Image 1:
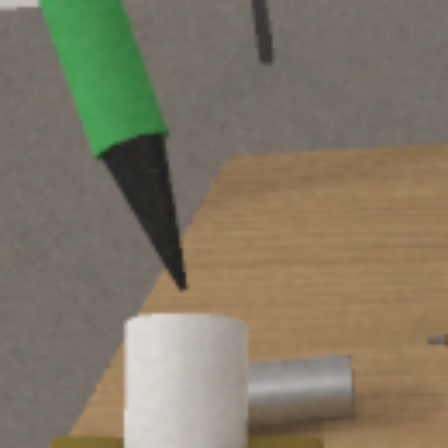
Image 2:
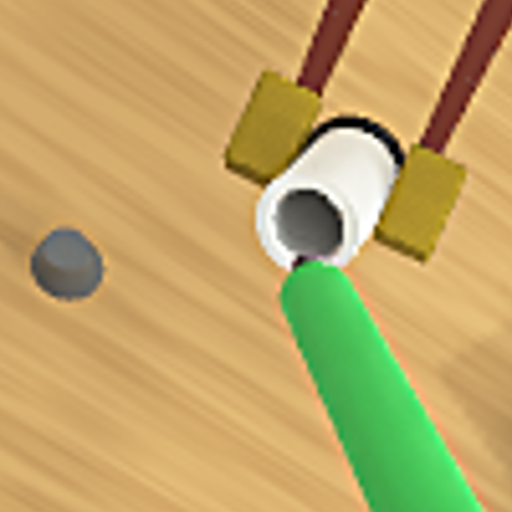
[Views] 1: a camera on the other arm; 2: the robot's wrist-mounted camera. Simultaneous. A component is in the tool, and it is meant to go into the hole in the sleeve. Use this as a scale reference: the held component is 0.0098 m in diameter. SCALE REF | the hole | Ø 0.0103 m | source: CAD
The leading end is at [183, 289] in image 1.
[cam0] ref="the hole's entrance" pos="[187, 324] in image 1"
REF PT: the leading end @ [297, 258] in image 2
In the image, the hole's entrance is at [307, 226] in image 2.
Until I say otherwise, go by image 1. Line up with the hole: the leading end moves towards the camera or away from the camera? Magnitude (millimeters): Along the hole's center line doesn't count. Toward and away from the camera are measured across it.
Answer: 3.3 mm towards
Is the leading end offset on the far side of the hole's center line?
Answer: Yes
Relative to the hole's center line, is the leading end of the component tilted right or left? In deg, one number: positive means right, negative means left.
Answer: 20.3
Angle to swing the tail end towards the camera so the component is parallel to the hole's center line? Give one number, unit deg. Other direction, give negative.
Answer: -7.0
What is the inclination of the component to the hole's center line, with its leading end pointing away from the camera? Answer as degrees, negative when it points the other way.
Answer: 7.0
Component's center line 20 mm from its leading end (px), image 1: [129, 138]
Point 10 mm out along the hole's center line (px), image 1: [188, 245]
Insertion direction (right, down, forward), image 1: [0.00, 1.00, -0.10]
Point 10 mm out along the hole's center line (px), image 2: [290, 245]
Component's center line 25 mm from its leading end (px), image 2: [324, 311]
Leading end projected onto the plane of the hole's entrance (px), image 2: [305, 248]
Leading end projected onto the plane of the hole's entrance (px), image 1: [183, 329]
